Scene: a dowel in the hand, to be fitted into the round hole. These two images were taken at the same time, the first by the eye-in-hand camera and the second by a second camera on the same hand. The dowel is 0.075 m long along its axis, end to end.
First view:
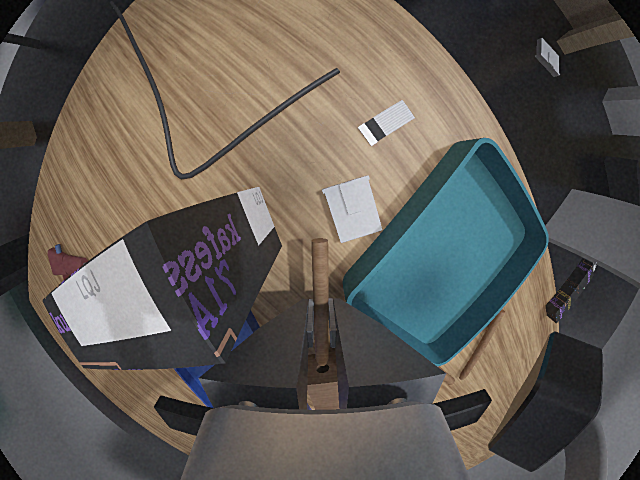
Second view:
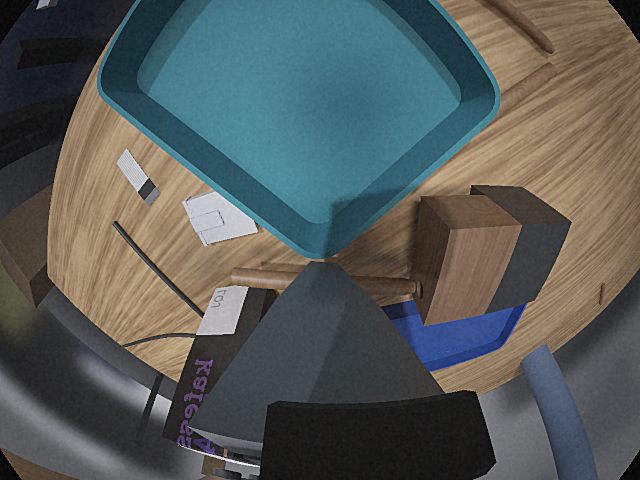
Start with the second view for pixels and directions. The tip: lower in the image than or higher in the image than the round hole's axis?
higher
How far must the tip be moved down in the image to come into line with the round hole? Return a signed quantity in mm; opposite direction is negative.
1.6
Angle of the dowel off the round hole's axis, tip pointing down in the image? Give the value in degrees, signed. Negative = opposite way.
7
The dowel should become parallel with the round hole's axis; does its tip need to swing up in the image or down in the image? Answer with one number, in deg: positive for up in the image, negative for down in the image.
7
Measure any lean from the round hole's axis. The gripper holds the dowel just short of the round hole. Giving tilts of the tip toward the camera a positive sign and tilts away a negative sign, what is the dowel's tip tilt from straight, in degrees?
-7°
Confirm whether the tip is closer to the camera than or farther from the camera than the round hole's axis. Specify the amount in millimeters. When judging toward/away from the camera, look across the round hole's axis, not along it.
farther, 1.4 mm
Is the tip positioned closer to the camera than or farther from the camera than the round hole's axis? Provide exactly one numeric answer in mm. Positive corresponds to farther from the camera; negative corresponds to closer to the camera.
1.4
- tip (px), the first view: (322, 363)
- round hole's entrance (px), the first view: (322, 368)
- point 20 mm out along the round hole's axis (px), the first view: (316, 344)
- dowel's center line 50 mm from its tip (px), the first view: (320, 289)
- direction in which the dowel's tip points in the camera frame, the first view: [0.02, 0.95, 0.30]
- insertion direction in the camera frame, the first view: [0.19, 0.93, 0.30]
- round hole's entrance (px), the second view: (419, 290)
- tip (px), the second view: (413, 286)
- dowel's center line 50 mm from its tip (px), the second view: (294, 281)
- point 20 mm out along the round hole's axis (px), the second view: (374, 295)
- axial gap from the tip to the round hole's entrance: 2.5 mm
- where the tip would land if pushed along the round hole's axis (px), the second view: (418, 286)
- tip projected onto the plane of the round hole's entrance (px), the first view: (322, 365)
